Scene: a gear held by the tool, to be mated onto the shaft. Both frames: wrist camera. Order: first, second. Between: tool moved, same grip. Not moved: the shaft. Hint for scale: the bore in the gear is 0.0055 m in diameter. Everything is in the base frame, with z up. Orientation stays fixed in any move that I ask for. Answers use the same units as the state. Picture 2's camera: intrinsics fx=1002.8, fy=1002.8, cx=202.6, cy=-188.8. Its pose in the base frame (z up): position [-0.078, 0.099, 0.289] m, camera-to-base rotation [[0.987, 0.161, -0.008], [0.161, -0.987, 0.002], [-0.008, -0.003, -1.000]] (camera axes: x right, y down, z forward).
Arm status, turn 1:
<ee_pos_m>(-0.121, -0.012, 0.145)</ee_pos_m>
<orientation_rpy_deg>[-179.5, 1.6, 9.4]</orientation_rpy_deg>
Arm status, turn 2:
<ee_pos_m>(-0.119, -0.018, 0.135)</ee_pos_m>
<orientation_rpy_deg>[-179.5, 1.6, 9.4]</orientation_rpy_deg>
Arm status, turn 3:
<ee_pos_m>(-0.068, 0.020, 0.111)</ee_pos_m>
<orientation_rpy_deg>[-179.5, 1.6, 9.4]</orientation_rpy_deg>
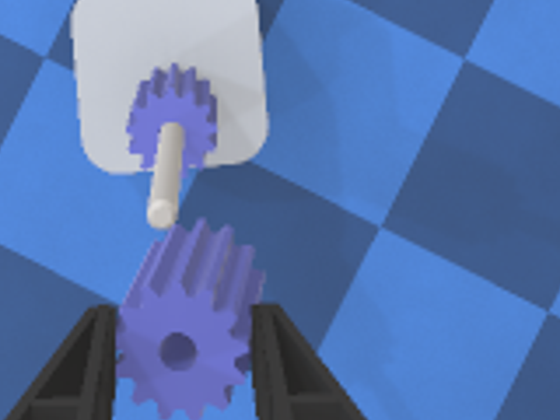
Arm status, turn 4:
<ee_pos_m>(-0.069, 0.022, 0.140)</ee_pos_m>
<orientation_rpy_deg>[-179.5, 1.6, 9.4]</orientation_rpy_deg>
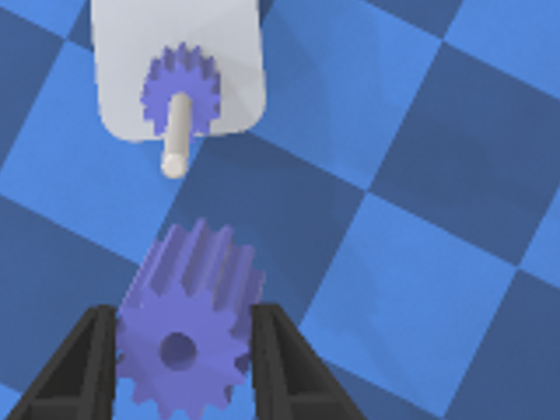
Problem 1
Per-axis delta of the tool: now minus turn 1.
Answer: (0.052, 0.034, -0.005)

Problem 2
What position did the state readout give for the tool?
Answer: (-0.069, 0.022, 0.140)

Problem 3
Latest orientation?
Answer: [-179.5, 1.6, 9.4]

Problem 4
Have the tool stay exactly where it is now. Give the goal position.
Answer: (-0.069, 0.022, 0.140)

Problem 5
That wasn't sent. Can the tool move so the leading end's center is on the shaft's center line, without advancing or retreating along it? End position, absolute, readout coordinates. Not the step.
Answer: (-0.076, 0.026, 0.140)
